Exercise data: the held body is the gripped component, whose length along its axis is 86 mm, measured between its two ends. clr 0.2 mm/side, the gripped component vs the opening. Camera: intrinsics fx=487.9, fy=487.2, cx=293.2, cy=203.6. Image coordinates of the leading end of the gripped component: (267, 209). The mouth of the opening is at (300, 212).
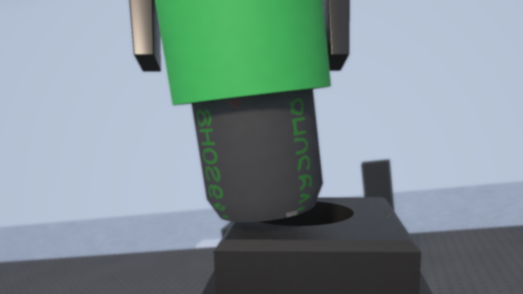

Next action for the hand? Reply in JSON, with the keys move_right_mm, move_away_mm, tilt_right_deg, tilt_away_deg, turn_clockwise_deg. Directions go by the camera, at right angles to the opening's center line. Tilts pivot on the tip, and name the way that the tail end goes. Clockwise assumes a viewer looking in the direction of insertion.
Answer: {"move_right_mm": 9.0, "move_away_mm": 11.8, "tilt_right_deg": 6, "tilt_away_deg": 0, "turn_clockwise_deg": 0}
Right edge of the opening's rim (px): (353, 211)
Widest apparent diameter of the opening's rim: 107 px
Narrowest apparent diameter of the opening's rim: 25 px
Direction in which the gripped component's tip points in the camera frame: [0.12, 0.97, 0.21]
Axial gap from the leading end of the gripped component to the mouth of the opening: 3.8 mm
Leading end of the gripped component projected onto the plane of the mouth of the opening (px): (267, 223)
